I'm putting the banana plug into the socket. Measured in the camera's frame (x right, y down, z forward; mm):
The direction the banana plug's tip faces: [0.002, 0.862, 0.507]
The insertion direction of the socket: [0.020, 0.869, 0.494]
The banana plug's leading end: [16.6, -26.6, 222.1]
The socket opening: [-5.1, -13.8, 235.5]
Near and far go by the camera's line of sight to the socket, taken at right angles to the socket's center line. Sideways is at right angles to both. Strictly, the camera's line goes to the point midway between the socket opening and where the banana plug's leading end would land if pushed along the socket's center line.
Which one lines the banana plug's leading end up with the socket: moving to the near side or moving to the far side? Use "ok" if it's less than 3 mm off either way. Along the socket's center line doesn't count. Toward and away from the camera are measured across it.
Far side

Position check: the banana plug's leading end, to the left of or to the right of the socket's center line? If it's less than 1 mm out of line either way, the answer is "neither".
Right

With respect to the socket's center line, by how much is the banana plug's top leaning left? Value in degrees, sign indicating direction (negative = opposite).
-1

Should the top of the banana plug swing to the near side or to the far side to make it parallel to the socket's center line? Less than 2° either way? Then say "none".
none
